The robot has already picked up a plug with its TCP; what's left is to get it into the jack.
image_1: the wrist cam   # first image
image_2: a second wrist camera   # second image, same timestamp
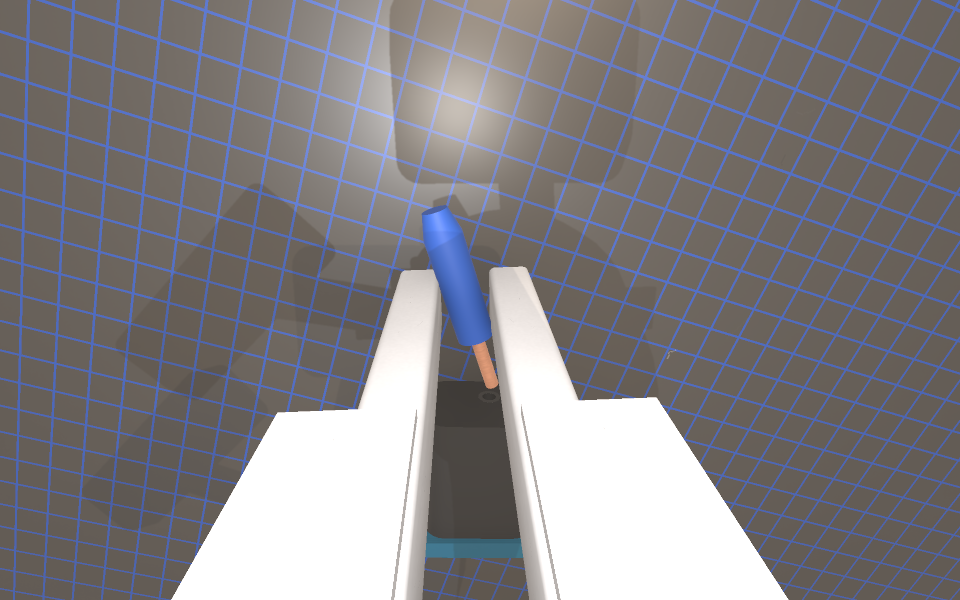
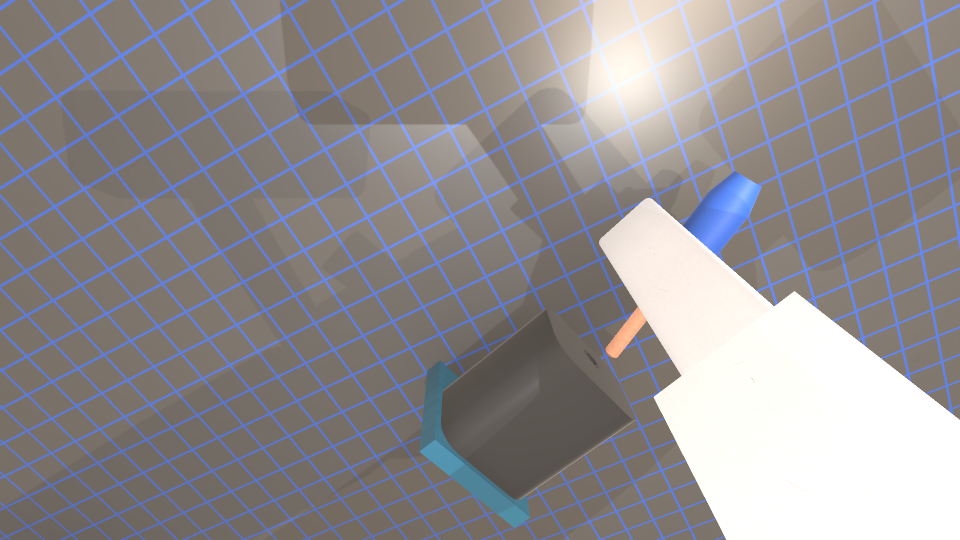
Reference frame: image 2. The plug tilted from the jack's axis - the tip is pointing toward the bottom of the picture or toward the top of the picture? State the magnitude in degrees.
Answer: down, 14 degrees
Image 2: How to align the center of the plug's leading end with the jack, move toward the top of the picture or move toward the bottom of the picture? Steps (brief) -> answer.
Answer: Tip at [610, 354], jack at [591, 359]
Gap along the axis ≈ 5.2 mm
Pushed straight in, it lands at [595, 365]
Its miss has a component of 7.2 px toward the bottom of the picture
Scale that way ≈ 3.69 px/mm
Offset = 7.2 / 3.69 = 2.0 mm
Answer: up
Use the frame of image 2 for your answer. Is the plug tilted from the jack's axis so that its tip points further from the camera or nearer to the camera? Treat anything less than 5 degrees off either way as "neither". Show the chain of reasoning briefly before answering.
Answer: If it were straight, the plug would be seen about 81° from end-on
It's seen about 69° from end-on
Its rear end leans 81 - 69 = 12° nearer to the camera, so its tip points further from the camera
Answer: further
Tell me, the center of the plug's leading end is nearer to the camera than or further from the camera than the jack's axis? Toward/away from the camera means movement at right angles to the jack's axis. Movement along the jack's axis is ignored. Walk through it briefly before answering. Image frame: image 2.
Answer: Image 2: tip at [610, 354], jack at [591, 359]
Image 1: tip at [492, 386], jack at [489, 396]
Let g be the gap along the axis, d the offset away from image 2's camera, and s the offset downward in image 2
s ≈ 2.0 mm
In image 2 it looks 4.8 mm out along the axis: 0.98 g + 0.18 d = 4.8
In image 1 it looks 0.9 mm across the axis (right is positive): 0.49 d + 0.87 s = 0.9
Solving: g = 5.2 mm, d = -1.7 mm
Answer: nearer
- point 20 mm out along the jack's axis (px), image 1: [492, 338]
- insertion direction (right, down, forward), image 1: [-0.04, 0.94, 0.35]
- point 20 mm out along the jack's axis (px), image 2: [649, 316]
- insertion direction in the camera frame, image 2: [-0.73, 0.63, 0.25]
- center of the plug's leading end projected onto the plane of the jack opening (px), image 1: [491, 400]
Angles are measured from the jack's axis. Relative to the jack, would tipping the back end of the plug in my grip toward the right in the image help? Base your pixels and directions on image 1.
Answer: Yes
